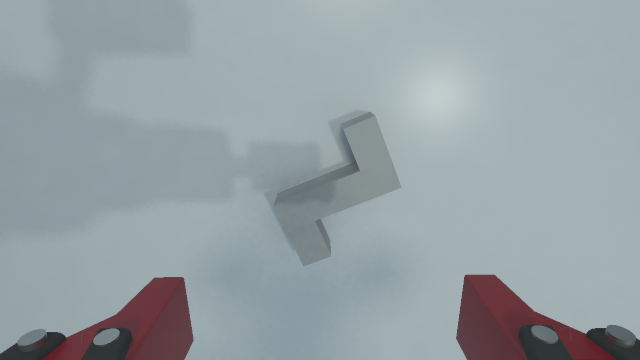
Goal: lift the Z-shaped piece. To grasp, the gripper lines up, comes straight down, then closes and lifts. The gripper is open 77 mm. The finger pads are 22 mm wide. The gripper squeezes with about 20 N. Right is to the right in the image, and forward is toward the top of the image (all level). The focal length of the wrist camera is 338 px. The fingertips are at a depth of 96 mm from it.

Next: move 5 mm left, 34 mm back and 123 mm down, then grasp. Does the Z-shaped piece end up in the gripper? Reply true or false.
true

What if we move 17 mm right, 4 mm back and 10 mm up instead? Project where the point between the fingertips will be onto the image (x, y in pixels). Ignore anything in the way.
(390, 349)

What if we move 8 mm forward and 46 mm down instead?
(323, 217)

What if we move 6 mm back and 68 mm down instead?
(323, 224)

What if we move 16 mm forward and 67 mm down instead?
(323, 182)

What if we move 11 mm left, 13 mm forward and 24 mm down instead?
(291, 229)

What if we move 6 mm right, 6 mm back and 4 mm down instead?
(343, 318)
